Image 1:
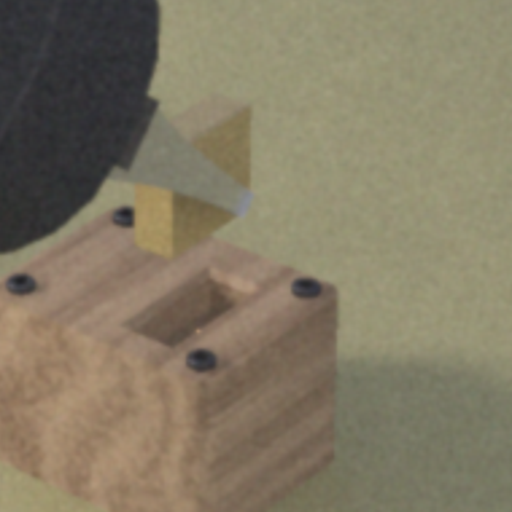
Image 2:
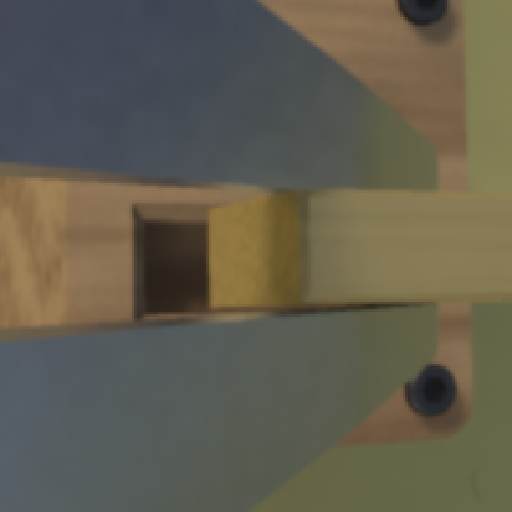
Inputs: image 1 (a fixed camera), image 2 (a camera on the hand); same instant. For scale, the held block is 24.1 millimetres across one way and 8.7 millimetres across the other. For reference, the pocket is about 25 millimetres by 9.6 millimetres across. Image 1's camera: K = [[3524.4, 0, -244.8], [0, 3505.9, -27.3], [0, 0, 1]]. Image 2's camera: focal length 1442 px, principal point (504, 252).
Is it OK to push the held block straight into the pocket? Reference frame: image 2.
Yes. It's lined up and straight, so push it straight in.
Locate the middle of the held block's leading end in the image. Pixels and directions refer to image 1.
(192, 229)
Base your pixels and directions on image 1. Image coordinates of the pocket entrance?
(191, 306)
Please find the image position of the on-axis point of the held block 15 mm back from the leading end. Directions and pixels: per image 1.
(192, 159)
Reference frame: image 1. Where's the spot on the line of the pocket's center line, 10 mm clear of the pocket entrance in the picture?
(191, 261)
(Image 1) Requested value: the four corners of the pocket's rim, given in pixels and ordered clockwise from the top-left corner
(130, 325), (210, 271), (251, 288), (171, 342)
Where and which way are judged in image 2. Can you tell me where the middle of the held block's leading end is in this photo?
(332, 258)
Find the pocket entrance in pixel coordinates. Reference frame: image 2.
(268, 265)
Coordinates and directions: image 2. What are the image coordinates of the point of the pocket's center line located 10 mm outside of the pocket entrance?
(304, 261)
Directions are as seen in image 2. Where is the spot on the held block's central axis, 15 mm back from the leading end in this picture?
(401, 250)
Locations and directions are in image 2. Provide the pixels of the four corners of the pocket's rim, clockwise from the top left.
(147, 218), (378, 220), (380, 309), (149, 314)
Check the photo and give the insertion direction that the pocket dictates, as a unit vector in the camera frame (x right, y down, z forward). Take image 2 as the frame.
[-0.49, 0.05, 0.87]
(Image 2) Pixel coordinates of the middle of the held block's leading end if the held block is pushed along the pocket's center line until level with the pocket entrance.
(270, 265)
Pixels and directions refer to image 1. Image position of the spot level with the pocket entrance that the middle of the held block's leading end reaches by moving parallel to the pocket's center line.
(191, 305)
